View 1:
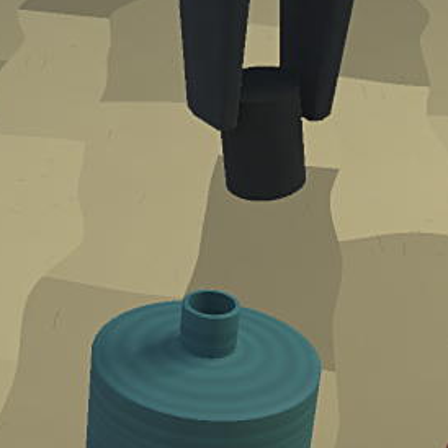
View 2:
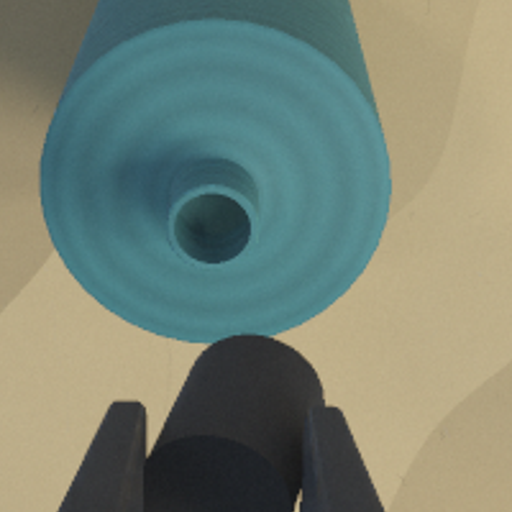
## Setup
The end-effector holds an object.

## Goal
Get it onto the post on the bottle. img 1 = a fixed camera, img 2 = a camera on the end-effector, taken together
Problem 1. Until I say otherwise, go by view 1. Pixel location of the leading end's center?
[265, 181]
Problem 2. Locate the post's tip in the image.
[211, 303]
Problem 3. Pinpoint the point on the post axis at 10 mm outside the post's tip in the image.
[215, 266]
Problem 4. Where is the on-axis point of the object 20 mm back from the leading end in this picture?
[259, 102]
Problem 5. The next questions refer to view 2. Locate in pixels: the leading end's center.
[255, 395]
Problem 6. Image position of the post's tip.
[212, 228]
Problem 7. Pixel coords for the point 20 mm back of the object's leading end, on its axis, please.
[222, 480]
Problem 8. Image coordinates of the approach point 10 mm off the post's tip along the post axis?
[210, 257]
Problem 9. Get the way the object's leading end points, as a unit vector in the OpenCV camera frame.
[0.20, -0.44, 0.87]
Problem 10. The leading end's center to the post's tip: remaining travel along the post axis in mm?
34.6 mm
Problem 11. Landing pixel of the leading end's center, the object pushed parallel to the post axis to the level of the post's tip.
[255, 276]
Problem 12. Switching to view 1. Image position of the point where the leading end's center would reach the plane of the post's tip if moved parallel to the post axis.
[250, 314]
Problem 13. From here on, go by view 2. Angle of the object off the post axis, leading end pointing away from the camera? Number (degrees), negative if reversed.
0
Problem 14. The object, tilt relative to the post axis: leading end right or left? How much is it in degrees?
right, 11 degrees
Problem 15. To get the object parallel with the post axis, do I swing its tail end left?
no
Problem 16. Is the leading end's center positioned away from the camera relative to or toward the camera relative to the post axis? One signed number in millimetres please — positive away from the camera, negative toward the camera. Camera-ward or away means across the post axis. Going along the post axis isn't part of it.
7.6
